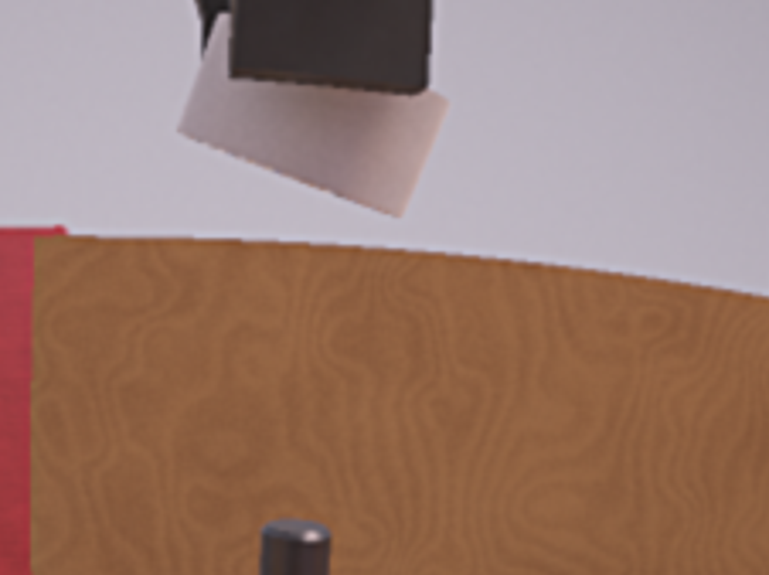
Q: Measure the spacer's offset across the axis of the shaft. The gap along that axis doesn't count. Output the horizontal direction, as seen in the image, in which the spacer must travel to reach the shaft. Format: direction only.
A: right
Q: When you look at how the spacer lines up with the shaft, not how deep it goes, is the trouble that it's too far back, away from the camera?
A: Yes
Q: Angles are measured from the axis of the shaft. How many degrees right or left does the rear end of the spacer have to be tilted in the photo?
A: 19° left.
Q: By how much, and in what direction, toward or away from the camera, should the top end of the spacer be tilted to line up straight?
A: 11° away from the camera
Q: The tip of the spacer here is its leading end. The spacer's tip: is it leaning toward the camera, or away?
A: away
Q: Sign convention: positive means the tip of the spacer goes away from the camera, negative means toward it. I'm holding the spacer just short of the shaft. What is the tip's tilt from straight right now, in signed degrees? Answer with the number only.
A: 11
